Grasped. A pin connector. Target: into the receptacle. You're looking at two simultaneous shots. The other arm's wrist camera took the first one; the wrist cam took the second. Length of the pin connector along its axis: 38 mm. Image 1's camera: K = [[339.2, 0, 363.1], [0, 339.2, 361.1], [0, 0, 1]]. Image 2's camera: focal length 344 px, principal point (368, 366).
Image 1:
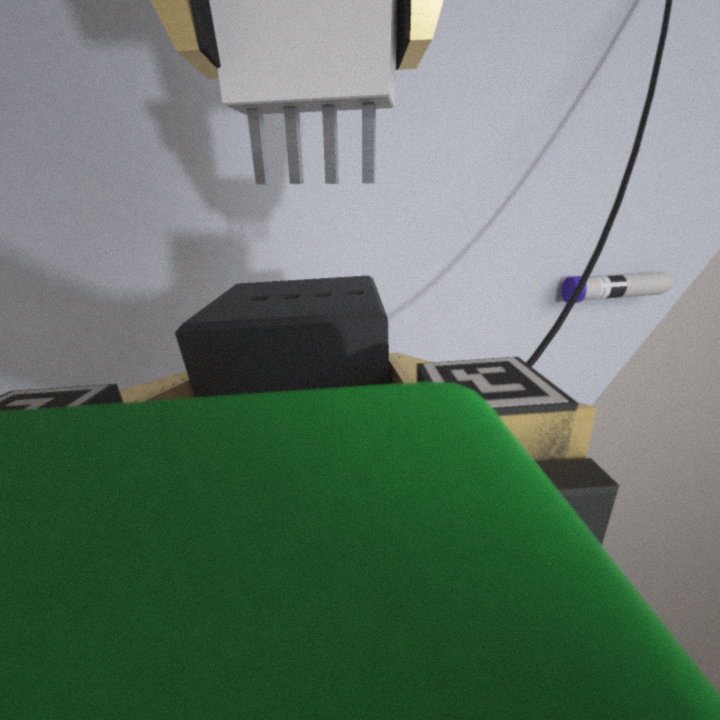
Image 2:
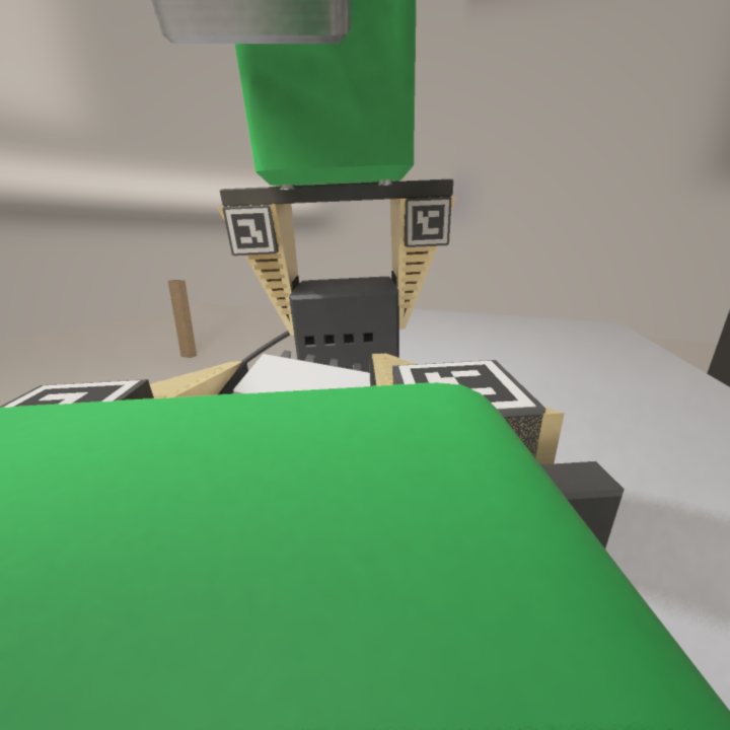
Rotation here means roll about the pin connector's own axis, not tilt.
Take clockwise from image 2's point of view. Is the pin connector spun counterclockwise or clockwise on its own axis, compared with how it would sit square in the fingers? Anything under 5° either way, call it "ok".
clockwise
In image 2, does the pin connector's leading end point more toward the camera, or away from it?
away
